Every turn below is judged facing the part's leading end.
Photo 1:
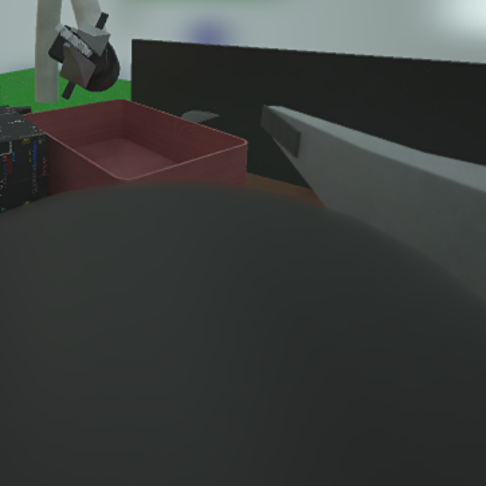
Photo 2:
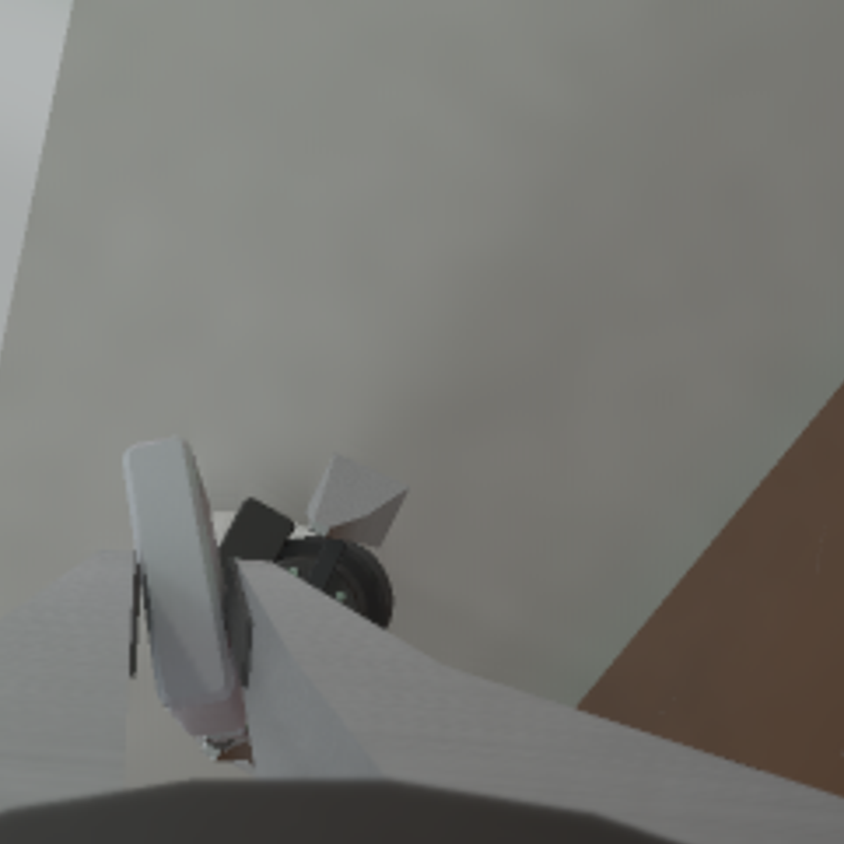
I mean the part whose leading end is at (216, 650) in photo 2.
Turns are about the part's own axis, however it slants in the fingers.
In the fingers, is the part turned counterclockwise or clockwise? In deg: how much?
clockwise, 11.3 deg
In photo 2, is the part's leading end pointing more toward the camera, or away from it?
away
